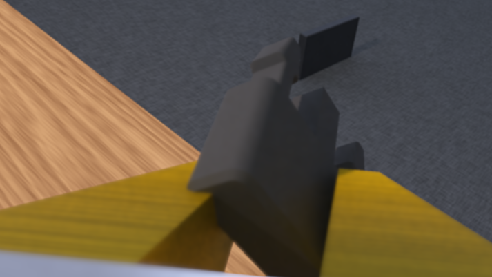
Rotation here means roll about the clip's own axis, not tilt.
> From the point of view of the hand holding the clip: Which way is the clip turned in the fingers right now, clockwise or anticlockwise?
Anticlockwise
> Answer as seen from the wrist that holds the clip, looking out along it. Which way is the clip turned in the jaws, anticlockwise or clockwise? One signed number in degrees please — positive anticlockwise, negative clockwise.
29
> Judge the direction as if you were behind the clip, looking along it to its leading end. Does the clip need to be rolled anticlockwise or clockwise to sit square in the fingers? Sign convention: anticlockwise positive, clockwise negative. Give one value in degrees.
-29
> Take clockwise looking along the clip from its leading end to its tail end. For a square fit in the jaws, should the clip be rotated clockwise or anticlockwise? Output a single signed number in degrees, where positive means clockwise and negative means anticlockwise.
-29
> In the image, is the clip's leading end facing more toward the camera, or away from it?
Away
